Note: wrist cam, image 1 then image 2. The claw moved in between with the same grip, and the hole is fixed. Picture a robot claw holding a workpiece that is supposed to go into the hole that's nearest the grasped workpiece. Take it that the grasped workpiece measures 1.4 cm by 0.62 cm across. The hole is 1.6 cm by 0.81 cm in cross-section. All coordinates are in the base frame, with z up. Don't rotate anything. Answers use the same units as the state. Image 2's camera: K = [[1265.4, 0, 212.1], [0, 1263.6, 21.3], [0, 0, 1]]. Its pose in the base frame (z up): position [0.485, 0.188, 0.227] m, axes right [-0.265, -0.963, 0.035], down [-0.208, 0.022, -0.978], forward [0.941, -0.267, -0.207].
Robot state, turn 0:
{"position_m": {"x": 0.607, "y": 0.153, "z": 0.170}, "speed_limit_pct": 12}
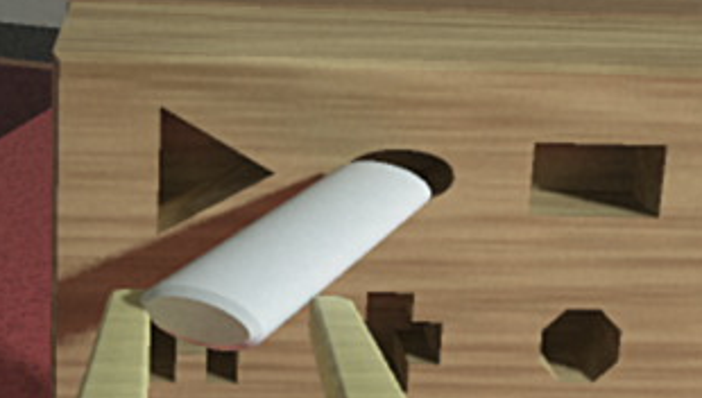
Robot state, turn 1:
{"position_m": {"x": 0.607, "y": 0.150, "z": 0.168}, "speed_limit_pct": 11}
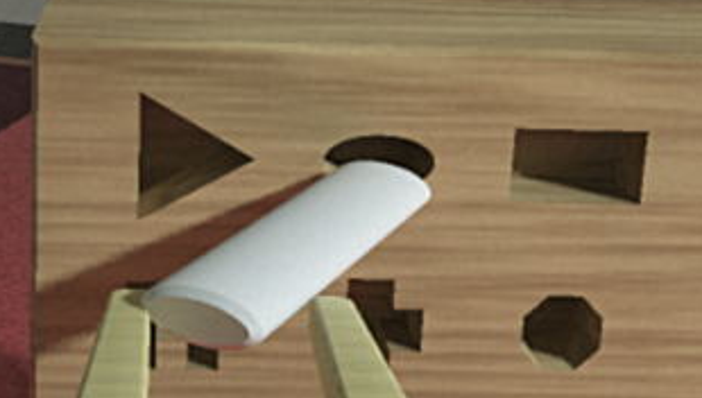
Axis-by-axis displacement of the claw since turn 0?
{"x": 0.000, "y": -0.003, "z": -0.002}
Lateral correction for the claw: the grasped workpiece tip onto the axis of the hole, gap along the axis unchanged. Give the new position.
{"x": 0.607, "y": 0.150, "z": 0.170}
